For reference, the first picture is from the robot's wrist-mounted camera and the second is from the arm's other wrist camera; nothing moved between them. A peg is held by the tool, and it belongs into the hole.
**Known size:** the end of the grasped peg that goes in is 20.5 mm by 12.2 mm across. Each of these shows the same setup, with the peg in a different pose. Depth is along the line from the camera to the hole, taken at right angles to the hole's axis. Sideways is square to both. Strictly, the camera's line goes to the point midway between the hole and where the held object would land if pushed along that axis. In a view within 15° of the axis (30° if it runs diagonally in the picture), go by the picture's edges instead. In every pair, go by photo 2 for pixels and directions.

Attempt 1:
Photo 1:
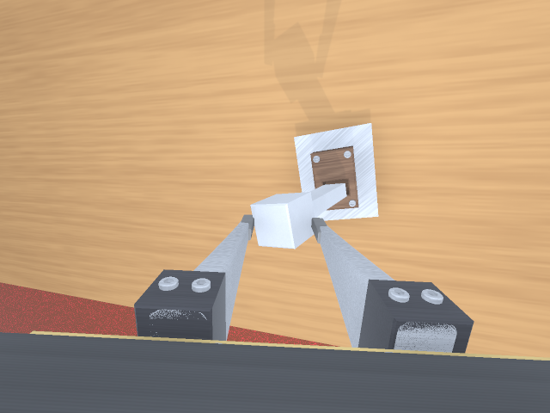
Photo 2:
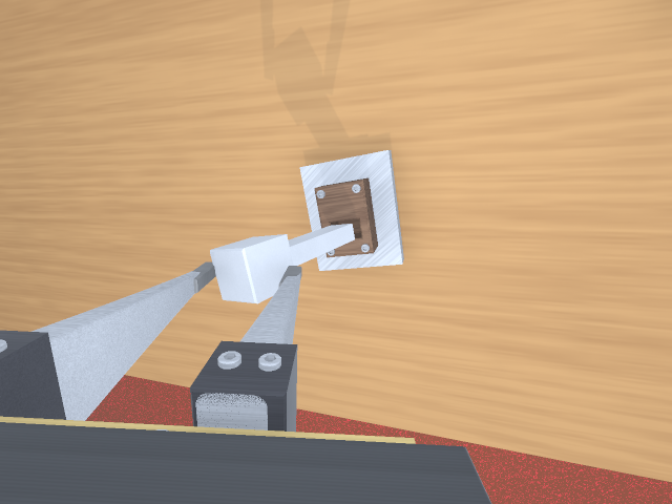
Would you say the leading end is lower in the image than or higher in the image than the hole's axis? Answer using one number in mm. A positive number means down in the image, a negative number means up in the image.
-0.6

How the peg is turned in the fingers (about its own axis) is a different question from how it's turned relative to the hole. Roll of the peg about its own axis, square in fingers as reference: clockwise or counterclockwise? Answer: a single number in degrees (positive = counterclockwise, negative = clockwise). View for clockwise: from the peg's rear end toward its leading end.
+15

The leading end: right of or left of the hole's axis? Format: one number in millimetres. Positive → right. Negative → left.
-0.1

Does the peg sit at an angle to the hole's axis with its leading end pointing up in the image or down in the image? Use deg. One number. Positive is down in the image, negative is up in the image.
-2

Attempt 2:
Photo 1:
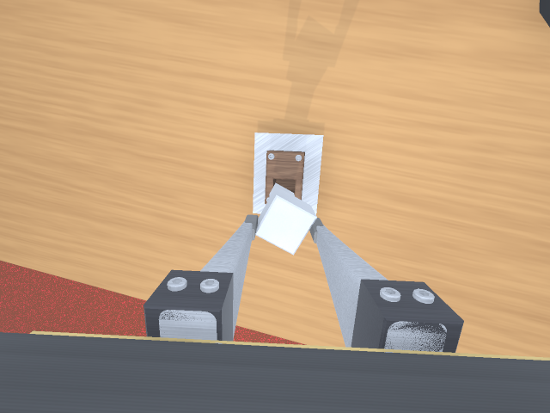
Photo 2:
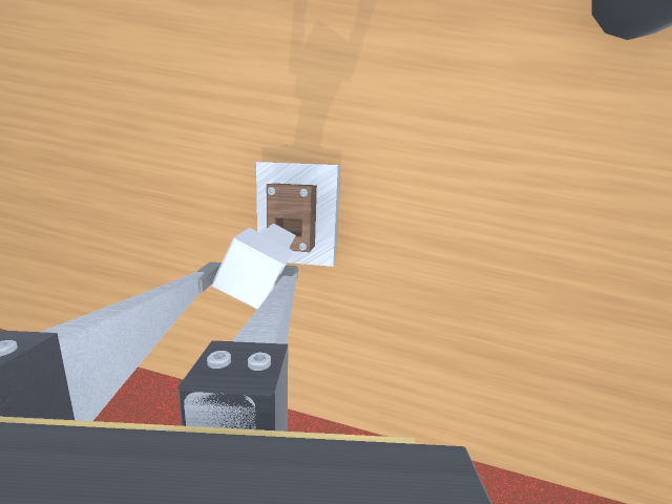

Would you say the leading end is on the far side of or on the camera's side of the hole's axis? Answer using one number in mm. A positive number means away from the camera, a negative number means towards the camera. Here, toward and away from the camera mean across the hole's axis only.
+1.7

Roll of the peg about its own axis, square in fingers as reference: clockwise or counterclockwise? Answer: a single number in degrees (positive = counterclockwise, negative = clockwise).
-27

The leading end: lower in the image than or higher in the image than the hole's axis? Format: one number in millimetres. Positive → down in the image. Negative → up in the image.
+2.8

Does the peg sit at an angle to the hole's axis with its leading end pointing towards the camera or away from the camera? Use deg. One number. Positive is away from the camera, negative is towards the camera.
+6

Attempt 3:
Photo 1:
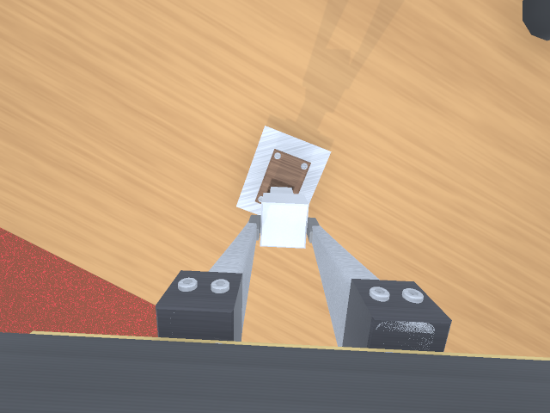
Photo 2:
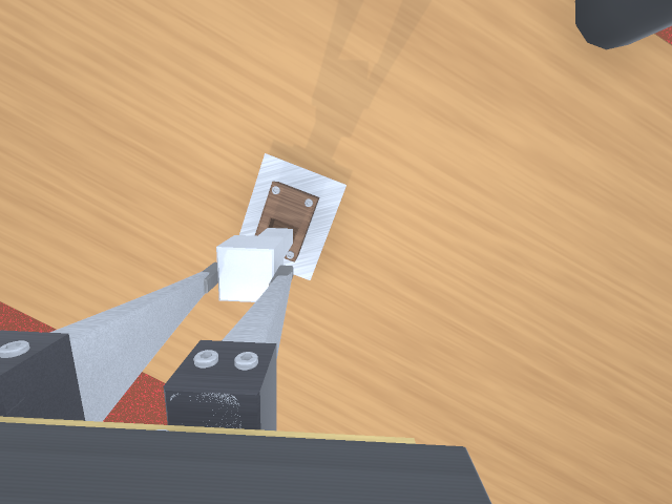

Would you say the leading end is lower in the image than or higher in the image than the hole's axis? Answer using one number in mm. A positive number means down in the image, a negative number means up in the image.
+1.9

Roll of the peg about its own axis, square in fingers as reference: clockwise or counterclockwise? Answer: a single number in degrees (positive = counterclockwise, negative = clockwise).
0

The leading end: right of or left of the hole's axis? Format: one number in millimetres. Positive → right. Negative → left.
+0.5

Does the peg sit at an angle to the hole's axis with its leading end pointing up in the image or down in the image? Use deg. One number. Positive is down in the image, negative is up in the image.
-2
